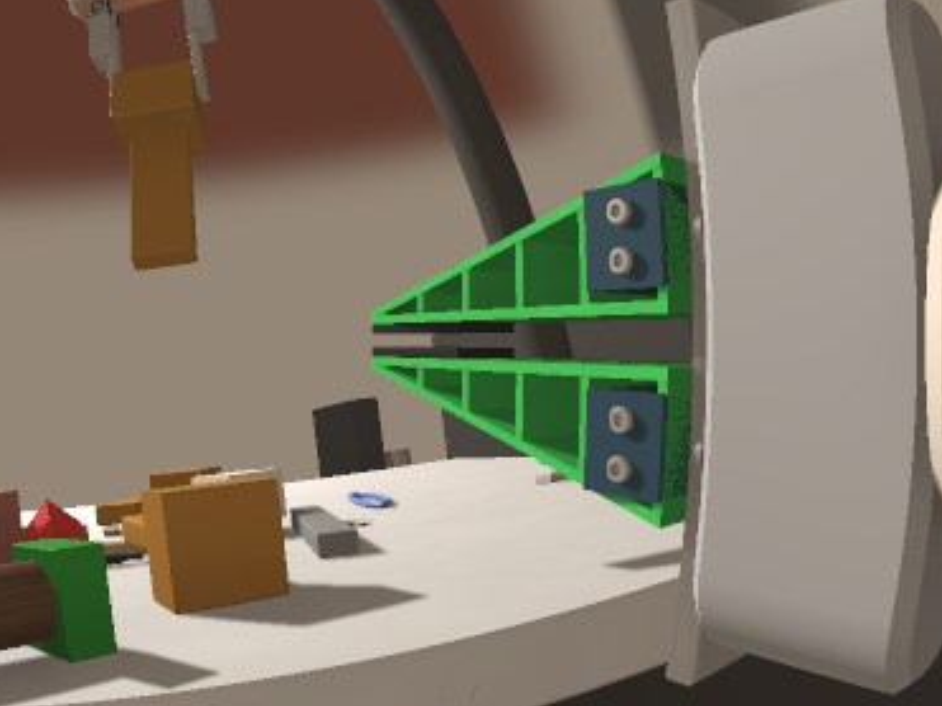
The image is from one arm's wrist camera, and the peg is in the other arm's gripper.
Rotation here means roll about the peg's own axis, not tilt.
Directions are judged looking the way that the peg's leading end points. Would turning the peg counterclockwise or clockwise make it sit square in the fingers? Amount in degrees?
clockwise, 7°
